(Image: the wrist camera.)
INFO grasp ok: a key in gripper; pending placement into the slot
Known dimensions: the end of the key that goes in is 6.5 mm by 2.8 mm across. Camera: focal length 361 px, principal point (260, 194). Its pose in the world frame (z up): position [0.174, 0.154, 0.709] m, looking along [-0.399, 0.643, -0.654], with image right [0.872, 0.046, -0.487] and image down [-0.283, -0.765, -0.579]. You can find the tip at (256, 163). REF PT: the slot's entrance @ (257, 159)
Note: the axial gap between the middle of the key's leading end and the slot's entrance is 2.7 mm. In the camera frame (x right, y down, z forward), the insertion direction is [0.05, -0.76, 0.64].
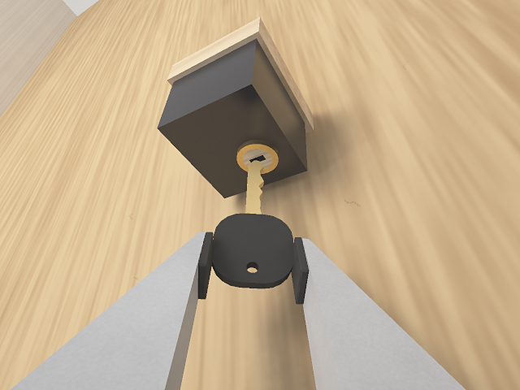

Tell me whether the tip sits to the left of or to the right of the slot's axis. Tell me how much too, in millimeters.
0 mm
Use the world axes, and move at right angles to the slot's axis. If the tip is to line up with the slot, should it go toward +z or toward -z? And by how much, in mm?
-z, 1 mm
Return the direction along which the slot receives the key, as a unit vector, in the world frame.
[0.00, 1.00, 0.00]
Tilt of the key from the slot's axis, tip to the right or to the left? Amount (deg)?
left, 1°
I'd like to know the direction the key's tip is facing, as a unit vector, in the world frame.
[-0.04, 1.00, -0.01]
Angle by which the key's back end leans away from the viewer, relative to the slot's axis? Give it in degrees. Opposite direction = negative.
-1
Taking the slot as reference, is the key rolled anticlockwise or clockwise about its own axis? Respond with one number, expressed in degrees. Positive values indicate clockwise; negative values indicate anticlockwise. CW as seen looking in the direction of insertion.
33
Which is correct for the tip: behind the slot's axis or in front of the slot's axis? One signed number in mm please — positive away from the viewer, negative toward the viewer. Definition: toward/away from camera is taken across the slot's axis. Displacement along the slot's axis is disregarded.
-1
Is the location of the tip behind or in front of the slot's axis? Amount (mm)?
in front, 1 mm
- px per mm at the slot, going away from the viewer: 1.7
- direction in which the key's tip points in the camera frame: [0.02, -0.75, 0.66]
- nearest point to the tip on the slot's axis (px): (257, 164)
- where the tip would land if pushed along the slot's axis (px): (256, 158)
